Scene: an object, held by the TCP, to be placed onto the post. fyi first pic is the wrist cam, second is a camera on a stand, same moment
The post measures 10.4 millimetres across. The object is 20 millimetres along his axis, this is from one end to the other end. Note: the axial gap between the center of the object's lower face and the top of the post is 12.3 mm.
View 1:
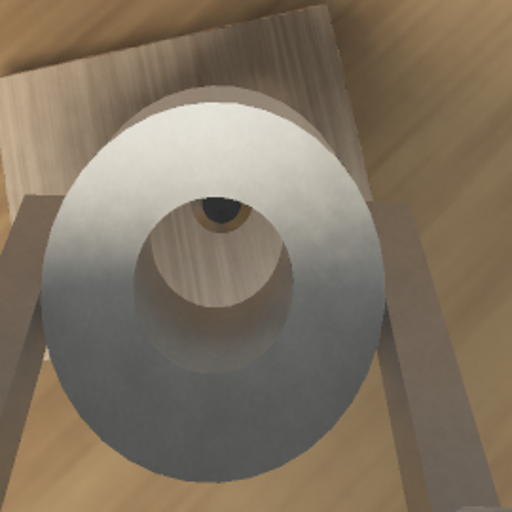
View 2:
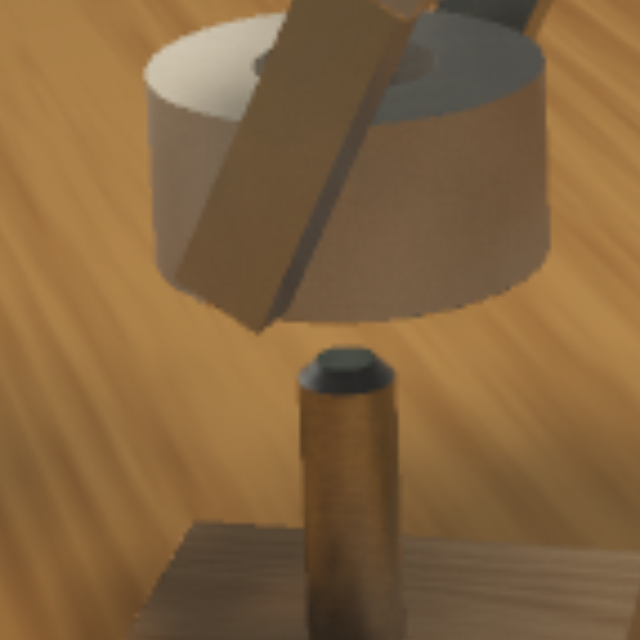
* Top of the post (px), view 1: [221, 202]
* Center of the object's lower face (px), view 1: [216, 234]
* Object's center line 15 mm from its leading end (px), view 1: [214, 268]
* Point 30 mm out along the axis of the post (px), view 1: [218, 264]
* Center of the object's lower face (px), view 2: [352, 249]
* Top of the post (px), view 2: [346, 357]
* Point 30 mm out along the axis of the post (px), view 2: [335, 84]
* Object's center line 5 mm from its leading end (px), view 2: [350, 203]
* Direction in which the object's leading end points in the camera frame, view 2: [0.04, 0.99, 0.17]
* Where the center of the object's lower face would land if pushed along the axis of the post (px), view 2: [356, 361]
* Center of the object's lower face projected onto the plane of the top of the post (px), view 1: [218, 211]
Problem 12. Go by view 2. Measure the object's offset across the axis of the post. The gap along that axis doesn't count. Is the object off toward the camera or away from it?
toward
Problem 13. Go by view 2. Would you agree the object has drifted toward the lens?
Yes
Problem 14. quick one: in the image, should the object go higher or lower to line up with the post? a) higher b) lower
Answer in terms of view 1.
a
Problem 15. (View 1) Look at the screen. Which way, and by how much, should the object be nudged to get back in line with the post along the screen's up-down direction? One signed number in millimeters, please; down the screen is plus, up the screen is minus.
-1.4 mm
